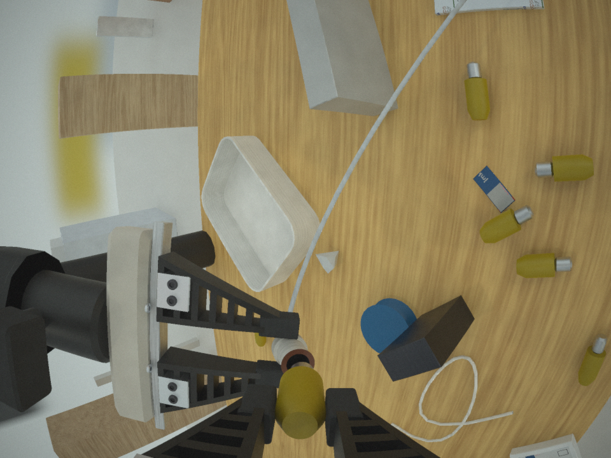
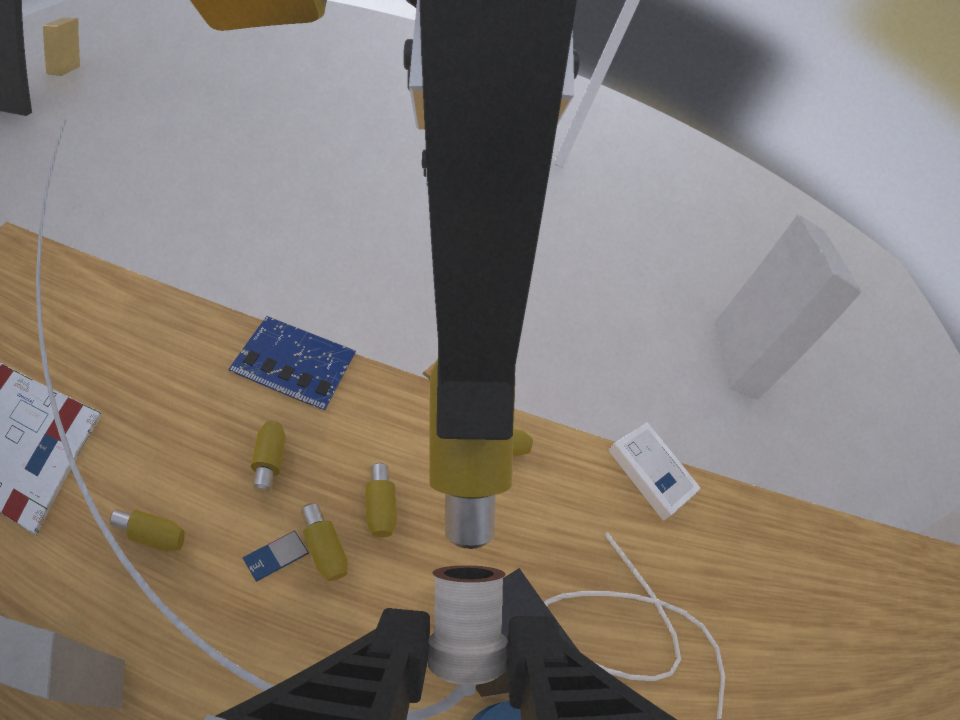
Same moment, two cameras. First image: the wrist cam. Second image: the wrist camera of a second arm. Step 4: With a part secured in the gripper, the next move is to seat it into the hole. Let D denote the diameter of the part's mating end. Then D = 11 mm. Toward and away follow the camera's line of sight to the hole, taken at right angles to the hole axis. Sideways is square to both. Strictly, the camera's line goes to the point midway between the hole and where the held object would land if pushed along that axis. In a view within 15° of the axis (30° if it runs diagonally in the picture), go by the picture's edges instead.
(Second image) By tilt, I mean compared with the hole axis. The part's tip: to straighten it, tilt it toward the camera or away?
Toward, by 15°.

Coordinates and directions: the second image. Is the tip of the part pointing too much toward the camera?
No
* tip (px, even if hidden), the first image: (302, 371)
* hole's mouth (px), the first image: (298, 364)
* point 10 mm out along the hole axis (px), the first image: (303, 373)
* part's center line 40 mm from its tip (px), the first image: (300, 418)
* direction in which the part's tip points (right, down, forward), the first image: [0.00, 0.01, 1.00]
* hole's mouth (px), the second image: (468, 573)
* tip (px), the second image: (469, 541)
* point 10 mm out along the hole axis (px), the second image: (469, 530)
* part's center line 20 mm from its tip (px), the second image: (471, 456)
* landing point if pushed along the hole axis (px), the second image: (469, 573)
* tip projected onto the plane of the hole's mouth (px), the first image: (298, 364)

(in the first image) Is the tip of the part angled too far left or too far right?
Too far right
